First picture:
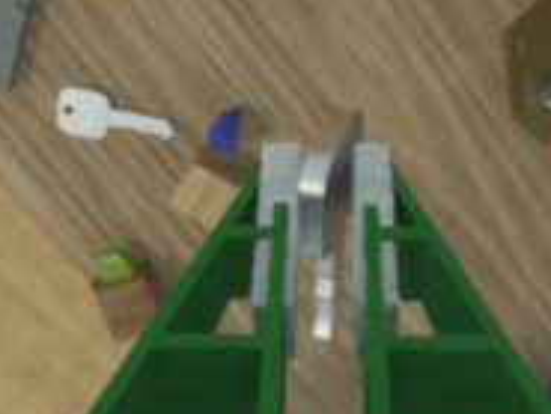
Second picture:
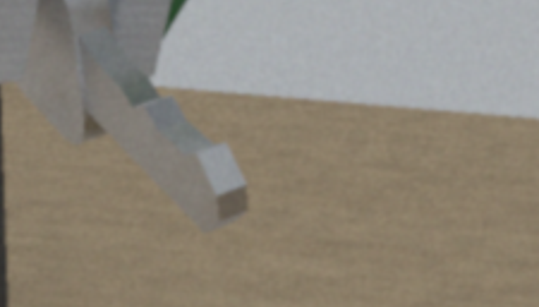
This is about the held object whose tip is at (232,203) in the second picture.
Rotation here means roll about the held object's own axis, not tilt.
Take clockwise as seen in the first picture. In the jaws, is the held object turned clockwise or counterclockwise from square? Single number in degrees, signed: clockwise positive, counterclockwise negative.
19
